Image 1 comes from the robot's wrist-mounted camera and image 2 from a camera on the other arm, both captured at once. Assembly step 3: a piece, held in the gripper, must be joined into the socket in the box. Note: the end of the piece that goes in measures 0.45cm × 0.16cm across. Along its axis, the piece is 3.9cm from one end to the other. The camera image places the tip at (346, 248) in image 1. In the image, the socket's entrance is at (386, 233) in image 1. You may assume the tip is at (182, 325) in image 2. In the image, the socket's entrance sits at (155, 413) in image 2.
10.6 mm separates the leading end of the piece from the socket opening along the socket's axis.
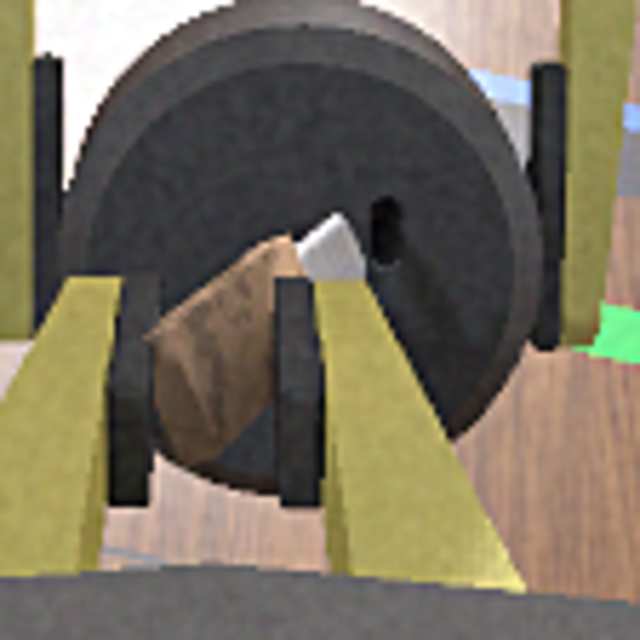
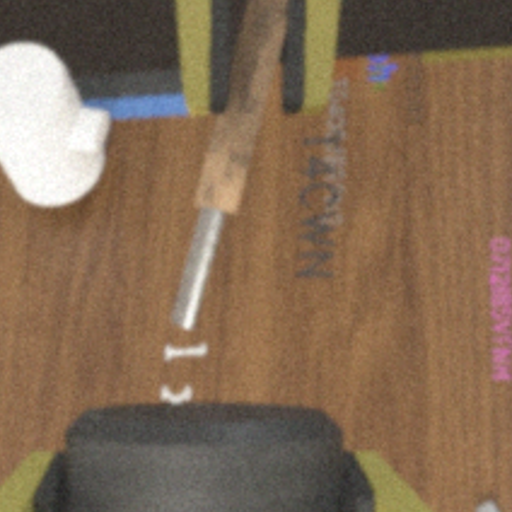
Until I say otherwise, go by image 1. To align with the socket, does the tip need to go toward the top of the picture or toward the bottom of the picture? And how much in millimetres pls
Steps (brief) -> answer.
Tip at (346, 248), socket at (386, 233)
Gap along the axis ≈ 10.6 mm
Pushed straight in, it lands at (339, 208)
Its miss has a component of 25.2 px toward the top of the picture
Scale that way ≈ 14.07 px/mm
Offset = 25.2 / 14.07 = 1.8 mm
Answer: Down, 1.8 mm
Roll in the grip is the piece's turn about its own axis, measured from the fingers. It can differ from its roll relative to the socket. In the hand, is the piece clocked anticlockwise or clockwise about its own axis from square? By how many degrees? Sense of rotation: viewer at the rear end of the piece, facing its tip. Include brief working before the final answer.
Across its tip, its midline runs from (333, 216) to (360, 279)
Square in the fingers, that would run from (347, 214) to (346, 281)
So it's rolled about 26° anticlockwise
Answer: Anticlockwise, 26°
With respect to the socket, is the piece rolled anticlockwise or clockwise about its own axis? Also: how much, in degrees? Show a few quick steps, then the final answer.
Across its tip, its midline runs from (333, 216) to (360, 279)
Matched to the socket, that would run from (347, 214) to (345, 281)
So it's rolled about 26° anticlockwise
Answer: Anticlockwise, 26°
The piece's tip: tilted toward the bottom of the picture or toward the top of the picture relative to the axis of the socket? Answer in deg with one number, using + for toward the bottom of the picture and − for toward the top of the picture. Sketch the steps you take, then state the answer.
Tip at (346, 248)
30 mm back along its center line: (222, 357)
If it were straight, that would be at (372, 394)
The difference has a component of 30.9 px toward the top of the picture
At about 17.86 px/mm, that's 30.9 / 17.86 = 1.7 mm
Its rear end leans asin(1.7 / 30) = 3° that way, so its tip points toward the bottom of the picture
Answer: 3
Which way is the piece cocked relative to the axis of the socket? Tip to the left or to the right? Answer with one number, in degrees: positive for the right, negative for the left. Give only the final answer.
16
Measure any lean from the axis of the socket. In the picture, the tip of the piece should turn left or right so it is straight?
left
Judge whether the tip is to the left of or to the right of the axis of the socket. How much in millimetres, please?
Left, 3.3 mm
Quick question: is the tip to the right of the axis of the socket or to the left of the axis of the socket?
Left
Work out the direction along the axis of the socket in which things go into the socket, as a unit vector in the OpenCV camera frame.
[-0.02, -0.28, 0.96]
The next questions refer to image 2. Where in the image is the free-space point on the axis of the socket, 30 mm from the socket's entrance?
(153, 157)
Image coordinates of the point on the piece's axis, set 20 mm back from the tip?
(228, 155)
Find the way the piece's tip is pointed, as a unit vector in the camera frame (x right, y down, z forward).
[-0.27, 0.95, 0.18]
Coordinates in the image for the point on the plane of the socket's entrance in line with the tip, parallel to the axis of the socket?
(182, 414)
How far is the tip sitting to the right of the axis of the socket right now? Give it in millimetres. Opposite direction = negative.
3.2
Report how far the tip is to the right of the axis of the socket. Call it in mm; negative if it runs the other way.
3.2
